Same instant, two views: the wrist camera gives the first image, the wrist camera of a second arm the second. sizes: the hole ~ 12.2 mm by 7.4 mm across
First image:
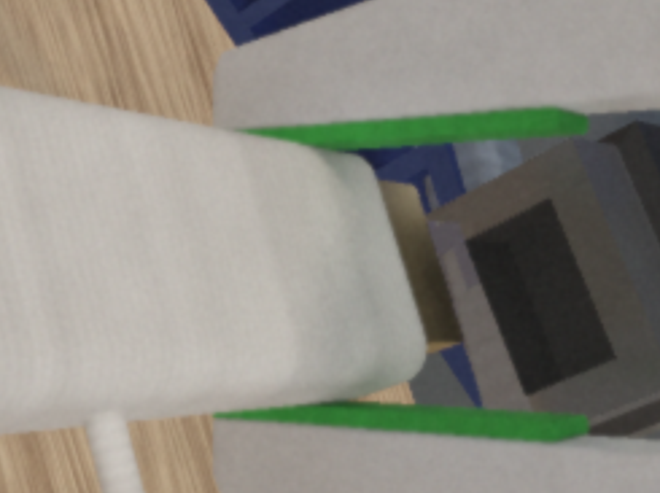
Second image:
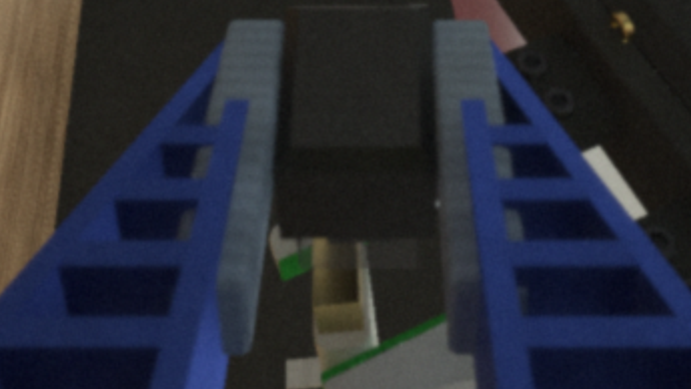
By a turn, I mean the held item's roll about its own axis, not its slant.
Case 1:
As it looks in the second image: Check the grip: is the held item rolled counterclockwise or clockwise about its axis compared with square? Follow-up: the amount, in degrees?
clockwise, 20°

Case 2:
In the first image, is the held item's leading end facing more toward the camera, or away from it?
away

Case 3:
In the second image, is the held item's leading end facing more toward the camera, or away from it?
toward

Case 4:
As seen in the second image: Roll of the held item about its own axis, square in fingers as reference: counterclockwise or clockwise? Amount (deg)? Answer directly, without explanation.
clockwise, 20°
